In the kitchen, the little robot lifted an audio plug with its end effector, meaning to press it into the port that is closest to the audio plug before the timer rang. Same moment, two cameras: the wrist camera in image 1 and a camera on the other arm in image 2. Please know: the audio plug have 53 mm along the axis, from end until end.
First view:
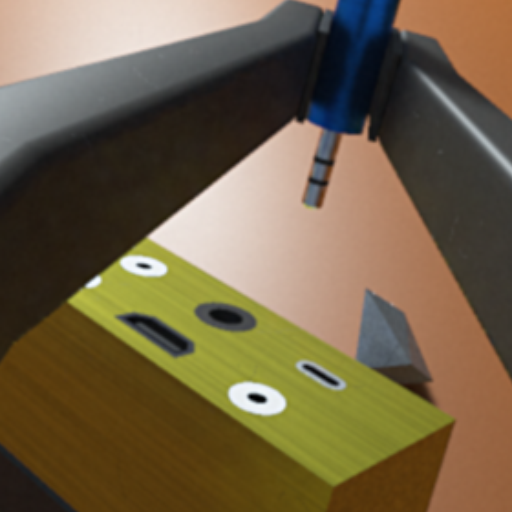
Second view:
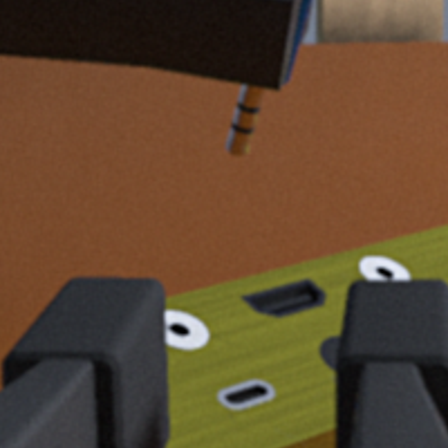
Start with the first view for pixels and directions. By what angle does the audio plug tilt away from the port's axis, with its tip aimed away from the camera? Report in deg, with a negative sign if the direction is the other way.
2.0

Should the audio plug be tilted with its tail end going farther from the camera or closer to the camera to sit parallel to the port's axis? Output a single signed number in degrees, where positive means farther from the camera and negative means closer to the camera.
2.0
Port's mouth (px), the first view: (257, 398)
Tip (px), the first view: (311, 206)
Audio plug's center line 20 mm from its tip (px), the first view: (344, 89)
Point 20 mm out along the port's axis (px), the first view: (288, 287)
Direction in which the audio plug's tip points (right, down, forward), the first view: [-0.28, 0.95, 0.16]
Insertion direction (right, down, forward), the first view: [-0.27, 0.95, 0.13]
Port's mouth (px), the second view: (179, 329)
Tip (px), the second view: (235, 152)
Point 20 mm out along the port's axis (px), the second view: (211, 228)
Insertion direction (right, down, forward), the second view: [-0.28, 0.82, 0.50]
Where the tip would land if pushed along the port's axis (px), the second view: (179, 330)
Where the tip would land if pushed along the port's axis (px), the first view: (257, 398)
